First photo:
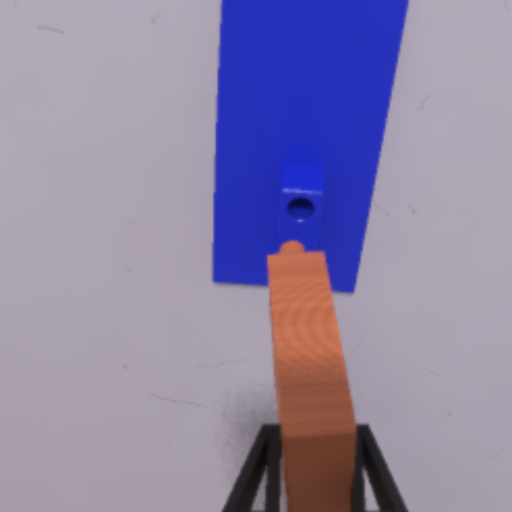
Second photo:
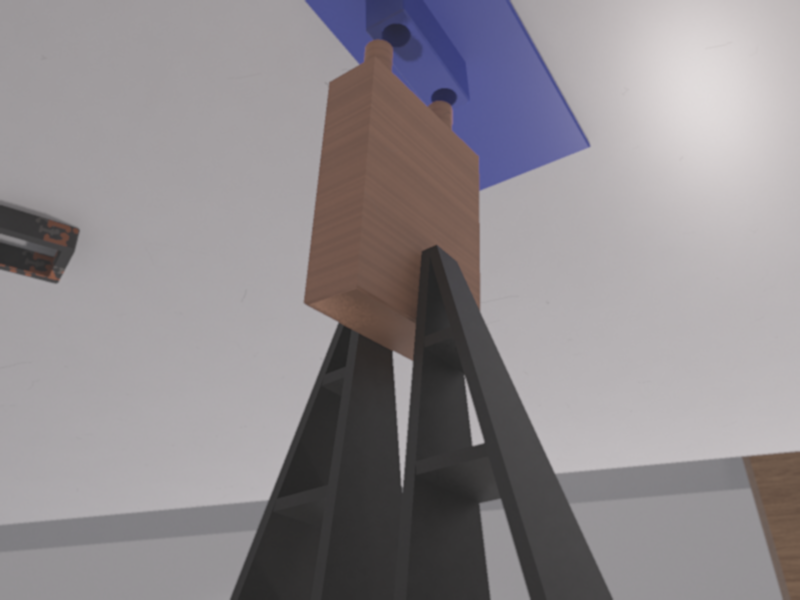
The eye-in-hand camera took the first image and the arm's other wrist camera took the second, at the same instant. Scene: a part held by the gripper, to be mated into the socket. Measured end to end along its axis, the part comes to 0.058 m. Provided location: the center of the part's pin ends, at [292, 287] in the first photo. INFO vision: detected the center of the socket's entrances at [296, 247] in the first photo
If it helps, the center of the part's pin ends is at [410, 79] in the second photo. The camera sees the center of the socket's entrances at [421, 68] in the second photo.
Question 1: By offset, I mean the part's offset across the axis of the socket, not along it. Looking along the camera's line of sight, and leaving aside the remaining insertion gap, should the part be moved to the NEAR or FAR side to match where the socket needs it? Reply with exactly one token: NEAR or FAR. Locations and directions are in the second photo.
FAR

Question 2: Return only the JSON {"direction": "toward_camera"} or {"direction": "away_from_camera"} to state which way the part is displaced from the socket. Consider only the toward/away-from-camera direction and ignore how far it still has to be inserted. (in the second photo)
{"direction": "toward_camera"}

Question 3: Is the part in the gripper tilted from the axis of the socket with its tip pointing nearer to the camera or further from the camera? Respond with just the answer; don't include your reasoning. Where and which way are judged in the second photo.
nearer

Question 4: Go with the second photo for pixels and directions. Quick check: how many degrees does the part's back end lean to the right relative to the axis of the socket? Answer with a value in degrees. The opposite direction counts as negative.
-5

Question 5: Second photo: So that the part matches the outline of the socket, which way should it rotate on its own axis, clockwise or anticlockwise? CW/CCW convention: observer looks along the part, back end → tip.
clockwise
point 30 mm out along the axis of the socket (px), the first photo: [293, 333]
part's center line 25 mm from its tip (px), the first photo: [302, 363]
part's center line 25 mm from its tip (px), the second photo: [406, 177]
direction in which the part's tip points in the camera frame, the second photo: [0.04, -0.89, 0.45]
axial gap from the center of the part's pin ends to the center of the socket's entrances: 8.4 mm
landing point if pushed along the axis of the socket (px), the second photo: [409, 52]
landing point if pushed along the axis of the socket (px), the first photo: [293, 265]
